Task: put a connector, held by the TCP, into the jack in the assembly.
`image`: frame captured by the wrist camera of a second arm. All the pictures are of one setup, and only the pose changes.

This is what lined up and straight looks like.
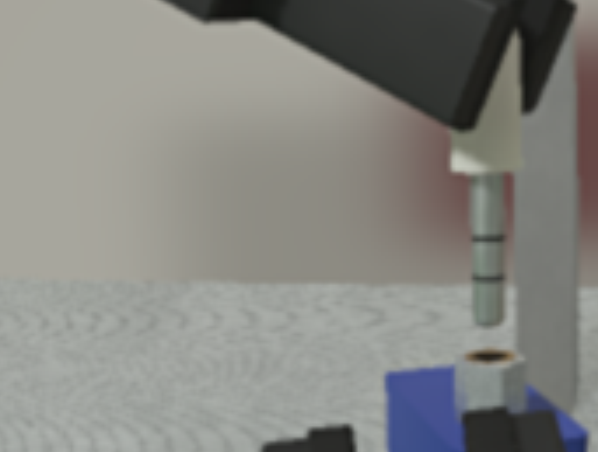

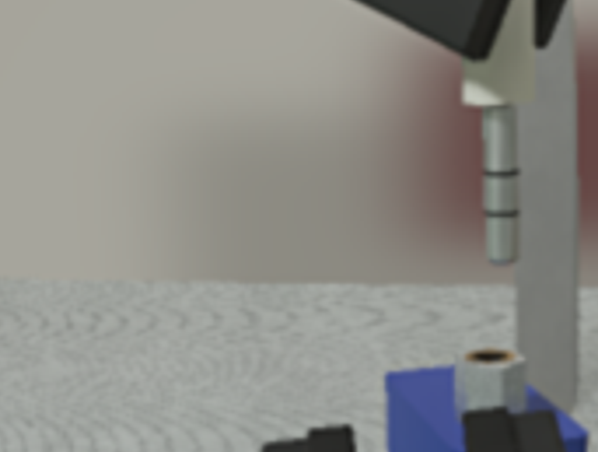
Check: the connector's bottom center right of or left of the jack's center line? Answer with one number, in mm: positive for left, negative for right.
-2.7

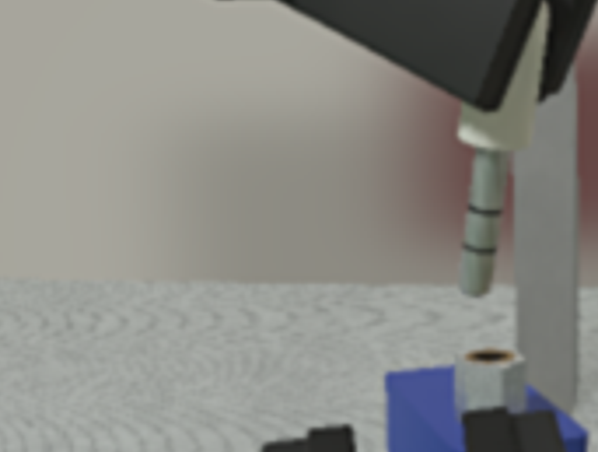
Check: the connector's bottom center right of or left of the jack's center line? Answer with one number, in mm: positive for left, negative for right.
+2.9

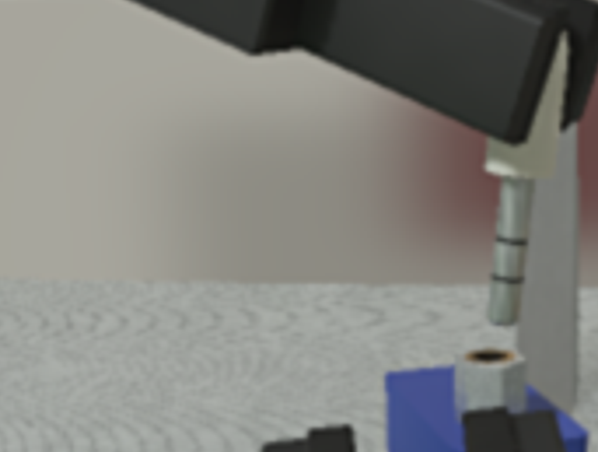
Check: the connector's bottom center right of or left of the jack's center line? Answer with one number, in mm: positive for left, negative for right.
-2.4

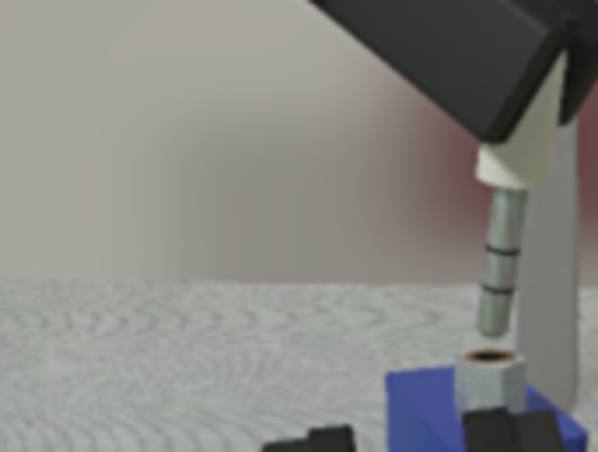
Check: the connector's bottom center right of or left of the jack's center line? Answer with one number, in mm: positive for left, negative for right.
-0.4

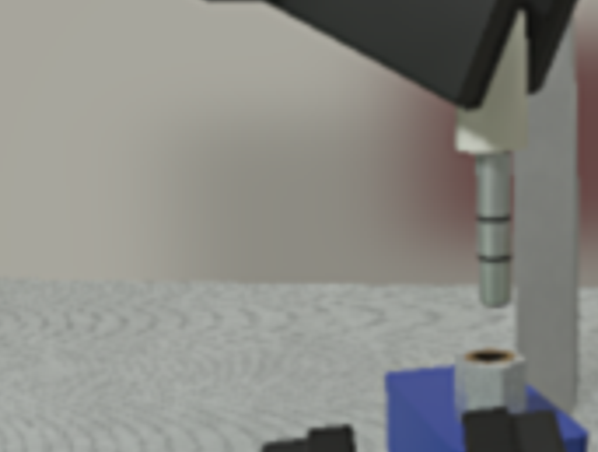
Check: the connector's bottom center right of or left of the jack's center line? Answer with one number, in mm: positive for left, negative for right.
-1.2

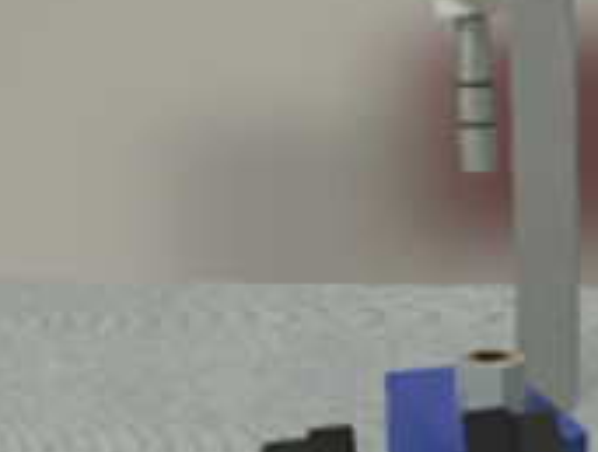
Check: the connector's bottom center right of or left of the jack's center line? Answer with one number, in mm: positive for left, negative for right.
+1.5

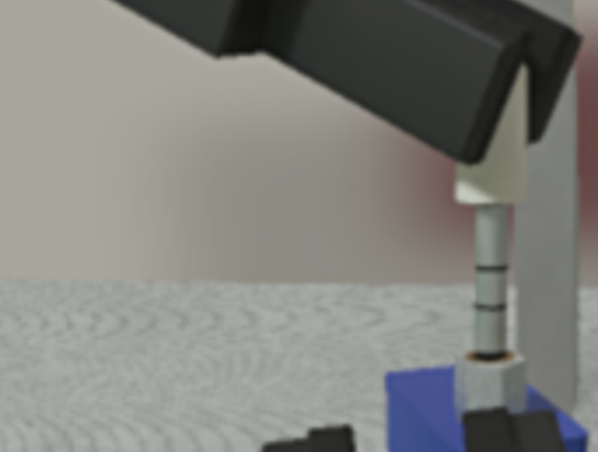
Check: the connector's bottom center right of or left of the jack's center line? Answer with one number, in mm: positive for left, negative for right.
-0.1
